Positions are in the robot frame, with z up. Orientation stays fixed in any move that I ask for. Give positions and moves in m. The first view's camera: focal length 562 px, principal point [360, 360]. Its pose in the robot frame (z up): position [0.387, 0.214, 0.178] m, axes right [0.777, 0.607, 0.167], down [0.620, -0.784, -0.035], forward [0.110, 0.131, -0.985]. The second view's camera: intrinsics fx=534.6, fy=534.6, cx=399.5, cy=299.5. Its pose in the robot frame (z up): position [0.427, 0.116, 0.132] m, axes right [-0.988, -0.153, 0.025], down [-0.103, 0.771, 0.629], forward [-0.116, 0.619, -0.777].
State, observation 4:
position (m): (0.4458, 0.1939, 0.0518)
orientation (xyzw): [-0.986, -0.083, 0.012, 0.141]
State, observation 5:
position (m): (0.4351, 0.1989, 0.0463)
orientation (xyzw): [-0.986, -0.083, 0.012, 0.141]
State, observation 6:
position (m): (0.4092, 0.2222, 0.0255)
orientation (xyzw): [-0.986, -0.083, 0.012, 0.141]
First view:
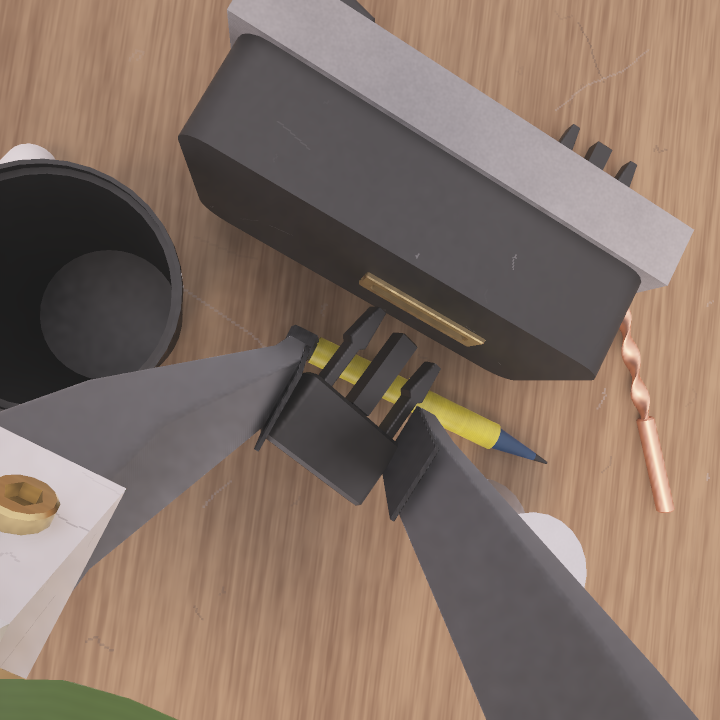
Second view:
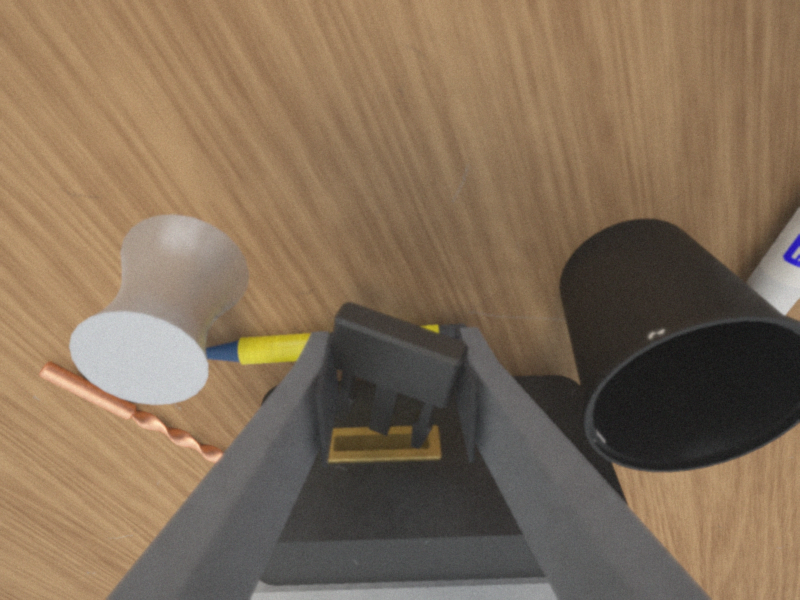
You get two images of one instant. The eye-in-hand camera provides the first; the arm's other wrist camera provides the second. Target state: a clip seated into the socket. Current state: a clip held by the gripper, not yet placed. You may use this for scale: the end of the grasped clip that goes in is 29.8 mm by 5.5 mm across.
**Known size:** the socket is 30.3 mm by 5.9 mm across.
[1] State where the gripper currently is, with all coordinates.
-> (0.4092, 0.2222, 0.0255)

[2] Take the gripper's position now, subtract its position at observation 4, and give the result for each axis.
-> (-0.0366, 0.0283, -0.0263)

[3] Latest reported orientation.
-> [-0.986, -0.083, 0.012, 0.141]
